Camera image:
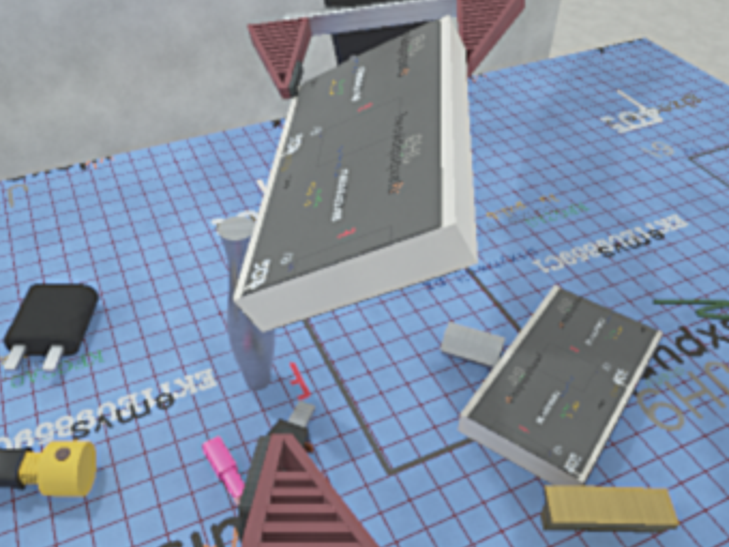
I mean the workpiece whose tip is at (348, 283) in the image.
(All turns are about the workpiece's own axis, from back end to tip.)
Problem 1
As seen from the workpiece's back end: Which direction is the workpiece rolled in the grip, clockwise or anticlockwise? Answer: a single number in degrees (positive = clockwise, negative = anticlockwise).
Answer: 19
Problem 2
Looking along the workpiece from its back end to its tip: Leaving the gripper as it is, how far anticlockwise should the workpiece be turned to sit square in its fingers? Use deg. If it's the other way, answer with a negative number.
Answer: 19
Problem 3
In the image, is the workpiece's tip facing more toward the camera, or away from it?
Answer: toward
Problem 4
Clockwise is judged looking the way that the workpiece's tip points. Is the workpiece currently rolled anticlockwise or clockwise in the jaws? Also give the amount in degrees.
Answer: 19 deg clockwise
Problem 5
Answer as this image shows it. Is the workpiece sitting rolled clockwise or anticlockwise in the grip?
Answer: anticlockwise
